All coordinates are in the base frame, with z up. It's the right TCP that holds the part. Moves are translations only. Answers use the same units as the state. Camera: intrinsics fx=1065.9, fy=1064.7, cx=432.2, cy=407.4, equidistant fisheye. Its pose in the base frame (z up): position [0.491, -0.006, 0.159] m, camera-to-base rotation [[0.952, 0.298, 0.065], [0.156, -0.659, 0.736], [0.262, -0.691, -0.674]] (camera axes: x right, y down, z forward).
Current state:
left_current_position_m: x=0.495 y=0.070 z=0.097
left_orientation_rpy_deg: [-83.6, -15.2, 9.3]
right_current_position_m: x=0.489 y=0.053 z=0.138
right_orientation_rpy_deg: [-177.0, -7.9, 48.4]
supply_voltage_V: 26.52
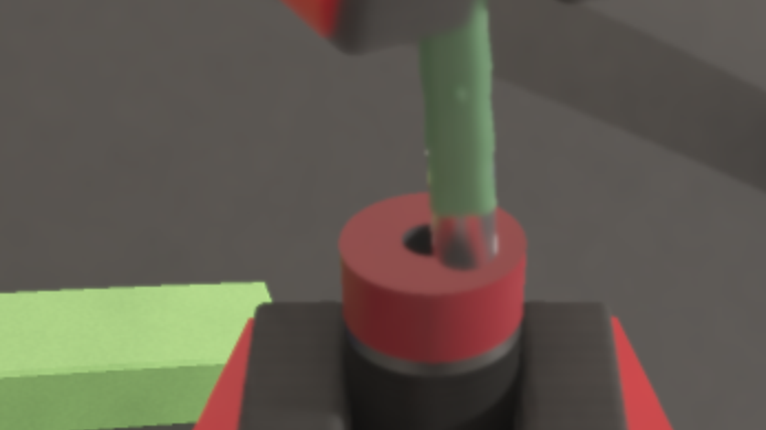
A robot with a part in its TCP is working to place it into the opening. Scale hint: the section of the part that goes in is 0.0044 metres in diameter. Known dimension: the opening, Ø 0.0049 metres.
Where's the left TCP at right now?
x=0.495 y=0.070 z=0.097
